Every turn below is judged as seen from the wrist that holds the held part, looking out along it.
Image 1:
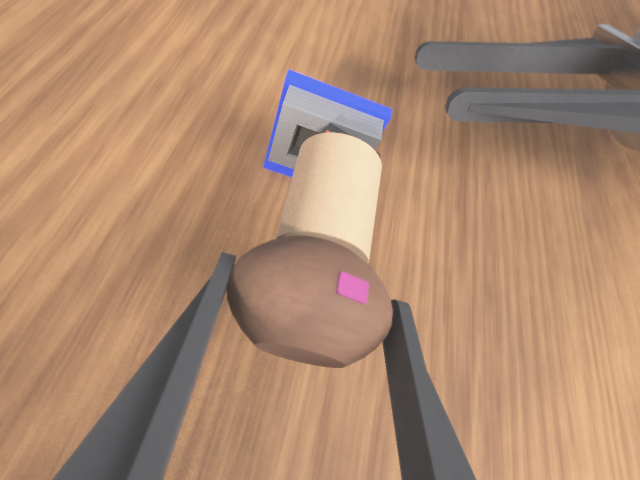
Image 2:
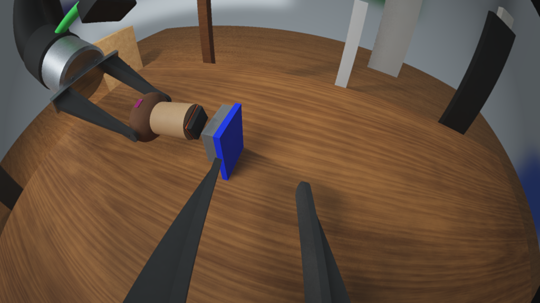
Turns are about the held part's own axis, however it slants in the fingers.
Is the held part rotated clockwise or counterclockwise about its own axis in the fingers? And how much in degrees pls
16° clockwise
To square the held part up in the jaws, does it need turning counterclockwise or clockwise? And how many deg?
16° counterclockwise
